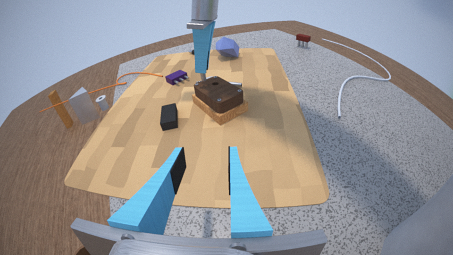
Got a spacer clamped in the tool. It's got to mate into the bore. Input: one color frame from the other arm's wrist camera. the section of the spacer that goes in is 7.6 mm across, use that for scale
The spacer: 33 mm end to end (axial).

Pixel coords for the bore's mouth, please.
(215, 83)

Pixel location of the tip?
(203, 80)

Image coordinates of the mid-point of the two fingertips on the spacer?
(201, 70)

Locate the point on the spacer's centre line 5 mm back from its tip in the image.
(203, 77)

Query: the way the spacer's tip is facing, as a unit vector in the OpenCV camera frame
[0.09, 0.75, 0.65]

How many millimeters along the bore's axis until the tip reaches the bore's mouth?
9 mm

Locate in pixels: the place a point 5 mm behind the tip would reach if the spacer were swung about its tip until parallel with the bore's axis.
(203, 77)

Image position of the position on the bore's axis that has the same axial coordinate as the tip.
(214, 78)

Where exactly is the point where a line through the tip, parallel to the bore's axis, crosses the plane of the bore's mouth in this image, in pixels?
(204, 85)

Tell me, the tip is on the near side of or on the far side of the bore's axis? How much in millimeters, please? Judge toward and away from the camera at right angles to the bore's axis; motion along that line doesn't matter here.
Can't tell exactly from this view: probably between 7 mm to the near side and 6 mm to the far side. A closer look or another angle would help.

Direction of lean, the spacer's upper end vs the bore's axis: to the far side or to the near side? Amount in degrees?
Hard to tell from this view: probably between 44° to the near side and 8° to the far side. A closer look or another angle would help.

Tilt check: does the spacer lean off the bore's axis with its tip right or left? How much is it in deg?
Can't tell exactly from this view: somewhere between 29° left and 7° right. I'd look again from closer, or from another side.
